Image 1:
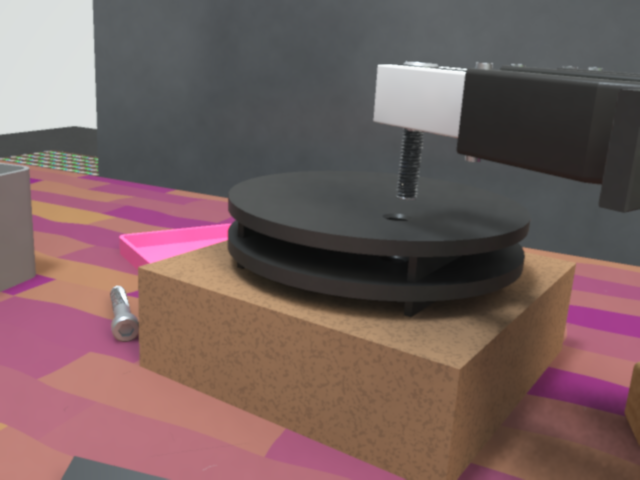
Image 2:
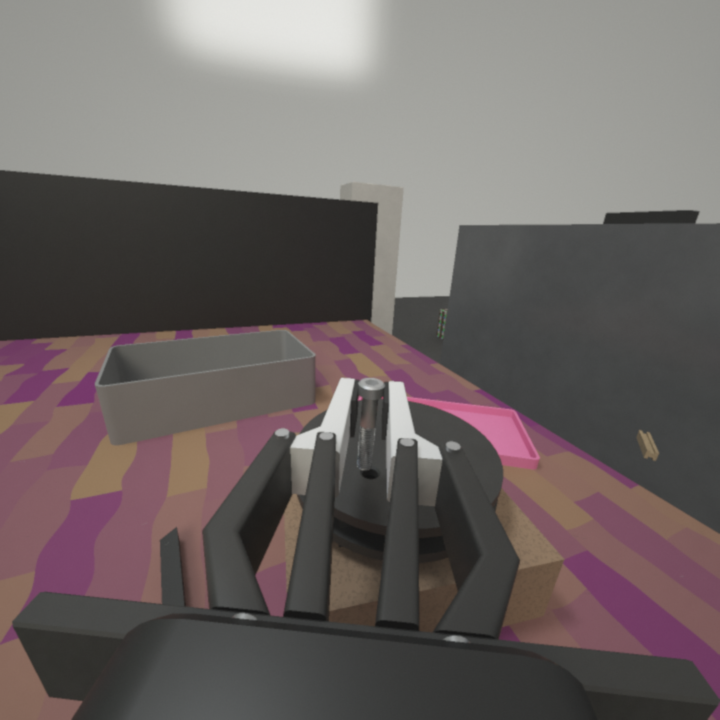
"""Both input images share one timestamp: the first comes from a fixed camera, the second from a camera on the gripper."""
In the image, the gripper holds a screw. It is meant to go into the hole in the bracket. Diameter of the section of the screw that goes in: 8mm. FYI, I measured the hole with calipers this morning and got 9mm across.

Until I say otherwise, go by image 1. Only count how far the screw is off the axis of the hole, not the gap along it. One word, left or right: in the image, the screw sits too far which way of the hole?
right
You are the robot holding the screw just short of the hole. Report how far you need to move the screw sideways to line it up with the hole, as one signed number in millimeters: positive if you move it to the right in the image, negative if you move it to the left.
-2.7 mm
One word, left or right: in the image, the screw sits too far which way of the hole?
right
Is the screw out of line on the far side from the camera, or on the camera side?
On the camera side, 7.2 mm.
